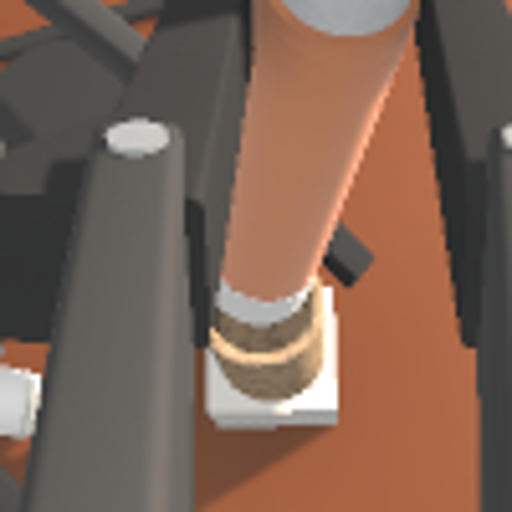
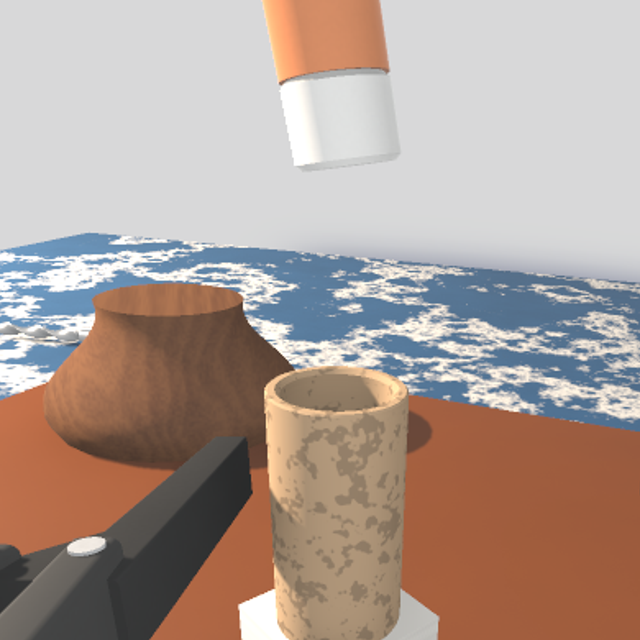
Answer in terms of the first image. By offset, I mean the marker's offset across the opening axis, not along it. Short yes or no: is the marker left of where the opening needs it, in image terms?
No
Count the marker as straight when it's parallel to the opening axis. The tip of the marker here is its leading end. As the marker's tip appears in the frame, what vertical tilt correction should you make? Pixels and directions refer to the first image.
Tip tilted up
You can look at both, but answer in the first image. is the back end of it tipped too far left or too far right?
right
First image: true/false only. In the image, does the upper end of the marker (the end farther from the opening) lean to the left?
false
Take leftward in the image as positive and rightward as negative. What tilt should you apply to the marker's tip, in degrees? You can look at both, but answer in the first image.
-9°
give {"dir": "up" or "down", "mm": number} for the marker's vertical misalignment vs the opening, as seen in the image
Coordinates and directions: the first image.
{"dir": "down", "mm": 4.1}
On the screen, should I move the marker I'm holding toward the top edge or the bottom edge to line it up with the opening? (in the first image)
top
